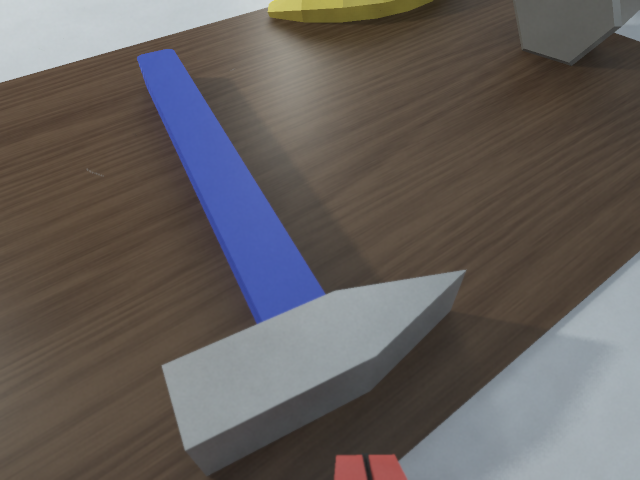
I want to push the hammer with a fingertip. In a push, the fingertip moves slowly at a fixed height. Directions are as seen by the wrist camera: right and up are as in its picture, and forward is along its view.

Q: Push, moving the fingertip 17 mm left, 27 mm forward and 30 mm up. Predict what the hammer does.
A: It slides along with almost no turn.

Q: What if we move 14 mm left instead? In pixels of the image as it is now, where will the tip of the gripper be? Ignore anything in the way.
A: (312, 469)

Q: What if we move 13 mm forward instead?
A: (360, 444)

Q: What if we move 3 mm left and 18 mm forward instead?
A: (349, 437)

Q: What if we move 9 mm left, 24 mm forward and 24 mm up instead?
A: (328, 351)

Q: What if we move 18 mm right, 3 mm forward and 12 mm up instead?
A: (431, 416)
